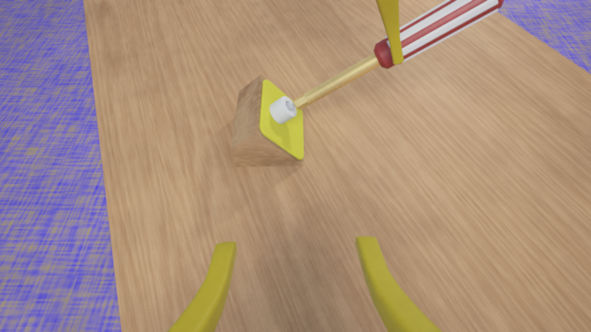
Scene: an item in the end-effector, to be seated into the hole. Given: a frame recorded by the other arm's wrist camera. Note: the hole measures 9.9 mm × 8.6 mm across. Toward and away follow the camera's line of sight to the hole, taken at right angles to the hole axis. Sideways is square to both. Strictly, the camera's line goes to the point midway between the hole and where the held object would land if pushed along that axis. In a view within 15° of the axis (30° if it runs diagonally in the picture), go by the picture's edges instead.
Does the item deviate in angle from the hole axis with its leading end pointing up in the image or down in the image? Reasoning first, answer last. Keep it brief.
Leading end at (296, 105)
50 mm back along its center line: (355, 71)
If it were straight, that would be at (352, 69)
The difference has a component of 3.3 px down in the image
At about 1.47 px/mm, that's 3.3 / 1.47 = 2.2 mm
Its rear end leans asin(2.2 / 50) = 3° that way, so its leading end points up in the image
Answer: Up

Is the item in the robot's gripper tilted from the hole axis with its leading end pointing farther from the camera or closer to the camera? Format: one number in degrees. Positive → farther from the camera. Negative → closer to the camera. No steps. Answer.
-7

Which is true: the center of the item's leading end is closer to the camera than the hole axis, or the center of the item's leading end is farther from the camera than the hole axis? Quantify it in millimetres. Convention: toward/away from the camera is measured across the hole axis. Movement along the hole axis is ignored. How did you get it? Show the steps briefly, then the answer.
Leading end at (296, 105), hole at (289, 106)
Gap along the axis ≈ 0.6 mm
Pushed straight in, it lands at (295, 105)
Its miss has a component of 5.8 px farther from the camera
Scale that way ≈ 0.61 px/mm
Offset = 5.8 / 0.61 = 9.5 mm
Answer: 9.5 mm farther

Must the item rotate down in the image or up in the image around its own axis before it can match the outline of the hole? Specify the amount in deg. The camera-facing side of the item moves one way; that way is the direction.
Unclear from this view: somewhere between 8° down and 46° down. I'd look again from closer, or from another side.

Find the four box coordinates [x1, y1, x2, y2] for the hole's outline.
[285, 100, 293, 111]

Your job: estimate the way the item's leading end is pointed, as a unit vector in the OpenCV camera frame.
[-0.82, 0.39, 0.42]

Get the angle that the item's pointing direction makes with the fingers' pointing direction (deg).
77

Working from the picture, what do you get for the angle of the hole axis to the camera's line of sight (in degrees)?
62
